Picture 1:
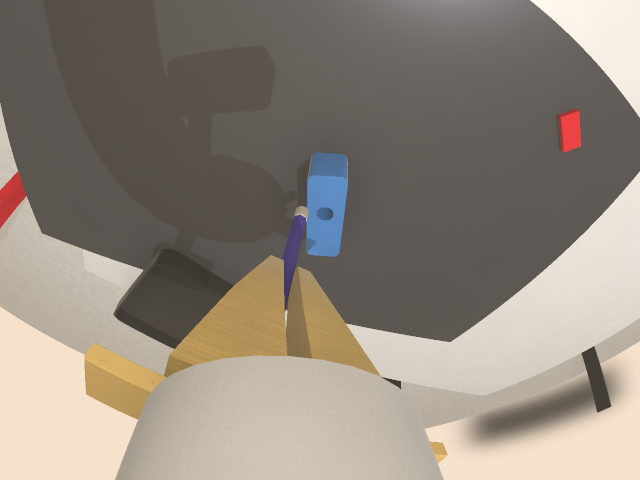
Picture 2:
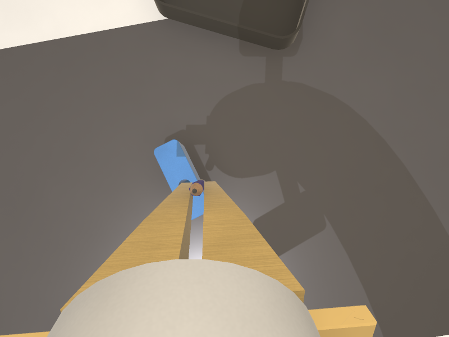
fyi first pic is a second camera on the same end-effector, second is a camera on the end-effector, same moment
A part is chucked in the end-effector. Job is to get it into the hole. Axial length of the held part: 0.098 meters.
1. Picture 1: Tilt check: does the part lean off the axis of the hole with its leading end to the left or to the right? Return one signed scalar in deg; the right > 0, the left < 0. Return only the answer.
+3
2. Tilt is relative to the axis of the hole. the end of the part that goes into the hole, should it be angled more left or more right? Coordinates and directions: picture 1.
left
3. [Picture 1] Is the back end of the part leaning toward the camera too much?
Yes
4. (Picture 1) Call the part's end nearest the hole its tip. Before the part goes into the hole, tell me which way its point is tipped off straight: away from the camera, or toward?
Away
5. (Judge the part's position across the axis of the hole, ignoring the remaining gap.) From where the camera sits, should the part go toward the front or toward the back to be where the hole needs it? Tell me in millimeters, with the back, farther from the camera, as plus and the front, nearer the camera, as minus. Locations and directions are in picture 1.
+4.9 mm
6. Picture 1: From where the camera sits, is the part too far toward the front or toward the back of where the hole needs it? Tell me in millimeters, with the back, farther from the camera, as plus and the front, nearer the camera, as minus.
-4.9 mm
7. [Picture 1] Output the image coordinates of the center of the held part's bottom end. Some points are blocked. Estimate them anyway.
(302, 210)
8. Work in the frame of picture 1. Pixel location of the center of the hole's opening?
(325, 214)
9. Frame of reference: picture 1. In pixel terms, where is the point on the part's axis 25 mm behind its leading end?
(295, 236)
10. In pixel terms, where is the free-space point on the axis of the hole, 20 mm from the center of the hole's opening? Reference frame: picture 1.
(323, 235)
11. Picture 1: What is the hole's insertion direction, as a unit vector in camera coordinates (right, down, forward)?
[0.06, -0.73, 0.68]
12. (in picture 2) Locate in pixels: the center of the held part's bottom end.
(201, 184)
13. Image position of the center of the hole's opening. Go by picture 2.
(184, 185)
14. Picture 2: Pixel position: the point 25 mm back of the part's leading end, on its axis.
(200, 185)
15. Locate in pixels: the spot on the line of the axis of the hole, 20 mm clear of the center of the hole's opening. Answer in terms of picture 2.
(180, 185)
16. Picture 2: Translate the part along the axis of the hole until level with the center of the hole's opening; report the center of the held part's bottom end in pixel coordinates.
(202, 184)
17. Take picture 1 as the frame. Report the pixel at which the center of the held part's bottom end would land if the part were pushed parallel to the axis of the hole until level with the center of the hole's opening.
(303, 205)
